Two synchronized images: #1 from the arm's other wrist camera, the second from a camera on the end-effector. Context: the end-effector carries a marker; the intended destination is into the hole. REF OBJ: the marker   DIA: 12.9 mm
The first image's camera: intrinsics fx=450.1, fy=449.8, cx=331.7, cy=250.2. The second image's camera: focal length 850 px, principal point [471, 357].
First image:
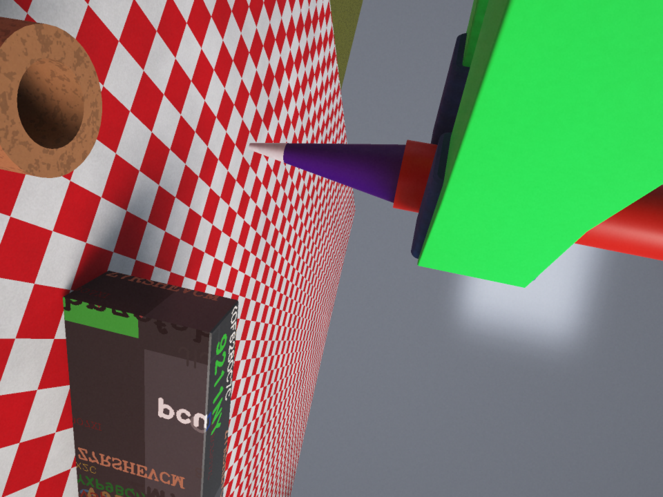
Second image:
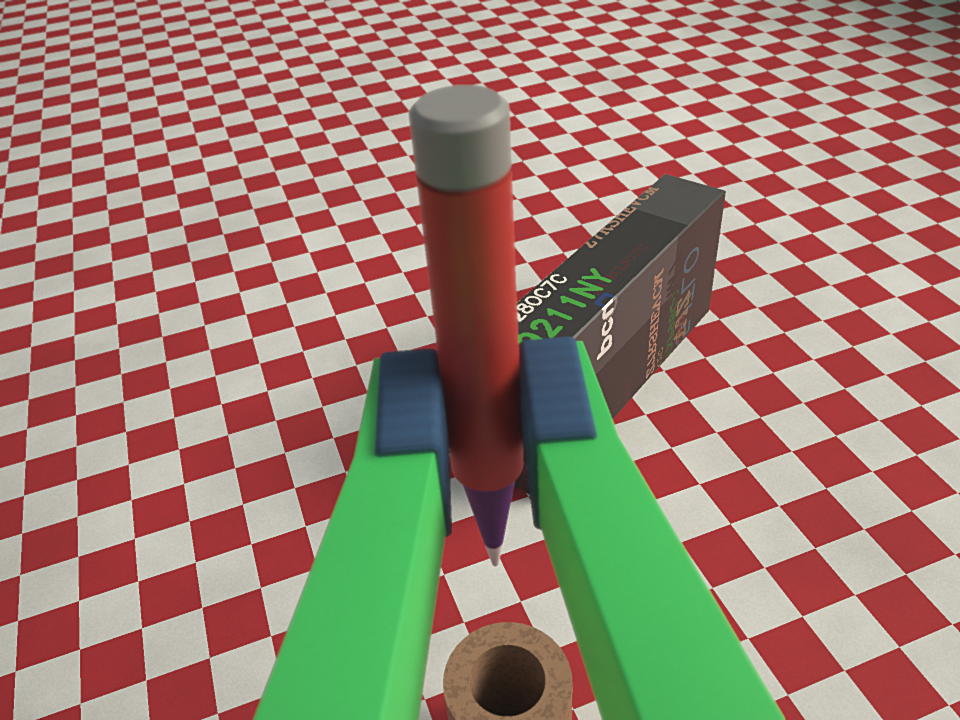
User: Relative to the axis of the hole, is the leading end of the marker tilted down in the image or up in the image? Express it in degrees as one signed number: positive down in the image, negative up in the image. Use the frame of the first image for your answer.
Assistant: 0
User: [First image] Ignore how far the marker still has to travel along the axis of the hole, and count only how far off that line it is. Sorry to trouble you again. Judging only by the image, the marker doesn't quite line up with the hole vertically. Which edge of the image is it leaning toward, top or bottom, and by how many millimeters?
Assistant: Bottom, 1.0 mm
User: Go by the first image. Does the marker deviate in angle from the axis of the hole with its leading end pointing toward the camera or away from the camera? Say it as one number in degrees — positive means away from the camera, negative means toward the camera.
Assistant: 0
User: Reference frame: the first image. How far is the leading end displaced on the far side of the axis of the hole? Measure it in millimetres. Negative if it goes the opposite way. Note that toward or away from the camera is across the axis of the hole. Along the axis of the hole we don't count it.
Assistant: 2.0
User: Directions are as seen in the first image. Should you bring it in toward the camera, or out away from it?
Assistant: In toward the camera
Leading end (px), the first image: [250, 146]
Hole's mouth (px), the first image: [53, 105]
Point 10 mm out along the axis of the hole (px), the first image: [98, 113]
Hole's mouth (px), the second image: [507, 679]
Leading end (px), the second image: [495, 563]
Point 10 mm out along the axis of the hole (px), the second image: [505, 656]
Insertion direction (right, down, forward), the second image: [0.07, 0.76, 0.65]
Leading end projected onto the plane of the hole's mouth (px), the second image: [504, 670]
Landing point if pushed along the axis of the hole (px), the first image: [60, 111]
